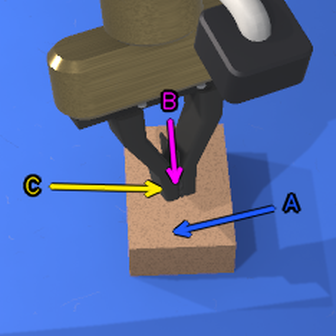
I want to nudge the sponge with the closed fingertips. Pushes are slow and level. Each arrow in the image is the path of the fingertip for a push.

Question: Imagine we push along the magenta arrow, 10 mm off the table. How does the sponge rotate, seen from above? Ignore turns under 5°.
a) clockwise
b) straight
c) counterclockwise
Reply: b
